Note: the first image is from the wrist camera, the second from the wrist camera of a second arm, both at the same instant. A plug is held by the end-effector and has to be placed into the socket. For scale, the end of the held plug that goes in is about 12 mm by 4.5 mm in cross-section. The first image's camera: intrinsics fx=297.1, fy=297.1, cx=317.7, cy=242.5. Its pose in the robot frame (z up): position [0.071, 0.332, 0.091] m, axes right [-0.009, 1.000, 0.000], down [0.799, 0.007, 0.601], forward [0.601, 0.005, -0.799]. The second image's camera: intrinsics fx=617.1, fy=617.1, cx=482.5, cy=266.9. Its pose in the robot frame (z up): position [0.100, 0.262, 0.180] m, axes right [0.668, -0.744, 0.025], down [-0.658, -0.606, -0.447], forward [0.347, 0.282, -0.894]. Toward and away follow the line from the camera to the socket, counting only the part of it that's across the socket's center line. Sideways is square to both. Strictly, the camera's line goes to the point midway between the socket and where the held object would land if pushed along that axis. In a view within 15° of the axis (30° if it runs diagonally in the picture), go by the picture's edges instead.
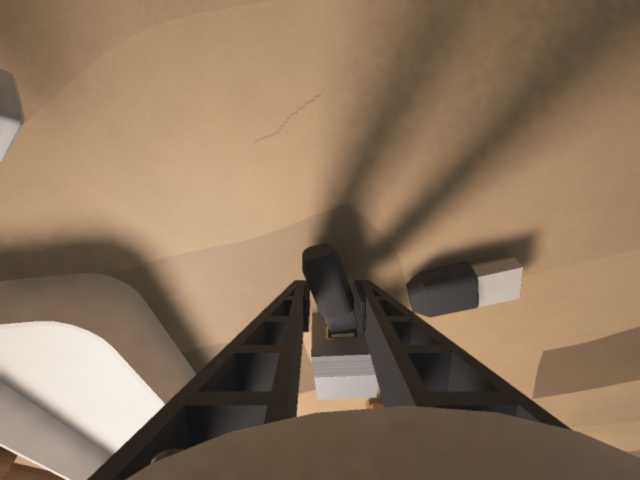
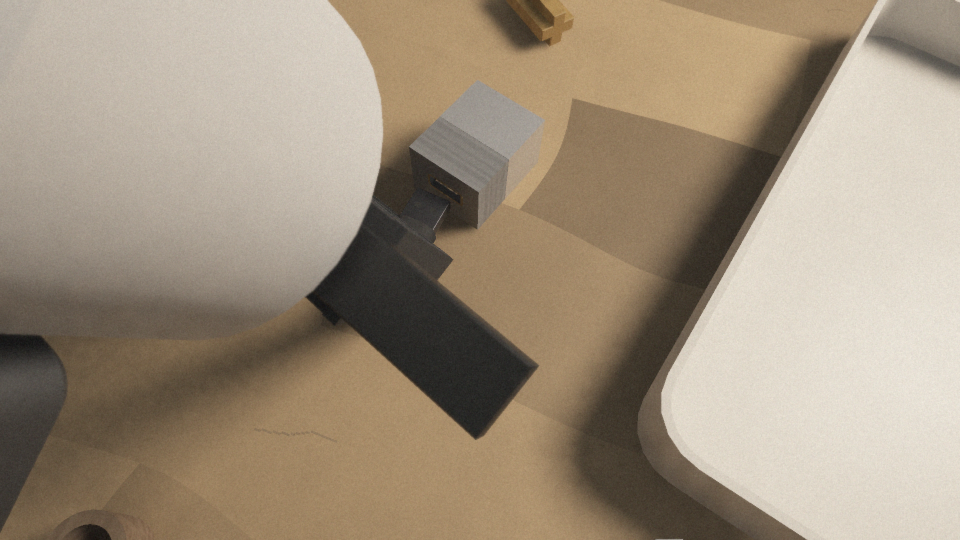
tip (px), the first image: [344, 326]
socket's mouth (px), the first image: [342, 332]
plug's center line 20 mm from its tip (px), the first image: [332, 293]
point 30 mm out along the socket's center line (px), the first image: [340, 282]
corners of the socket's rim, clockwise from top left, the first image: [327, 328], [356, 326], [358, 336], [328, 338]
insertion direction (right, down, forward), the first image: [0.07, 0.80, 0.60]
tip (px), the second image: [434, 197]
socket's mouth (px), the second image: [445, 189]
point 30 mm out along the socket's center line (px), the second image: [383, 254]
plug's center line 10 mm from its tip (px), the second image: [419, 221]
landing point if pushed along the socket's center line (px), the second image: [443, 187]
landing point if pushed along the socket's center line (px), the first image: [344, 333]
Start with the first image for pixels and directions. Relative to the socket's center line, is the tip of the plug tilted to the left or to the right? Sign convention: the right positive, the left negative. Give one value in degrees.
+12
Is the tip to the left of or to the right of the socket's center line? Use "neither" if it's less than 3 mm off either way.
neither
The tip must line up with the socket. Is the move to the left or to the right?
left
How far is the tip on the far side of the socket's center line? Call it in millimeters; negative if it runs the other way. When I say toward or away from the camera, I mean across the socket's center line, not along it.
-0.4
